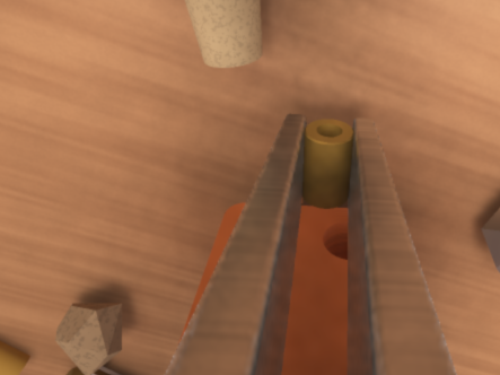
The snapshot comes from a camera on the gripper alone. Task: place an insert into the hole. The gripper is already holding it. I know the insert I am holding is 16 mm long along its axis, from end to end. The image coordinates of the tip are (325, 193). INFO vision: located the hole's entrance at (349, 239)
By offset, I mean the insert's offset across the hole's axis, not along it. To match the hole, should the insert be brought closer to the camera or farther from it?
Farther

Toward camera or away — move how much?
2 mm away from the camera.

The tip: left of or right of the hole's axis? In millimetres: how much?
7 mm left

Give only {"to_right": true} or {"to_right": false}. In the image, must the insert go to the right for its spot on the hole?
{"to_right": true}
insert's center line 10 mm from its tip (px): (327, 156)
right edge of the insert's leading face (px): (348, 195)
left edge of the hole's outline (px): (323, 237)
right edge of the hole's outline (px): (376, 242)
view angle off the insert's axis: 52°
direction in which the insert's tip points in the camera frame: [-0.07, 0.88, 0.46]
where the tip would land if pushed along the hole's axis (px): (322, 243)
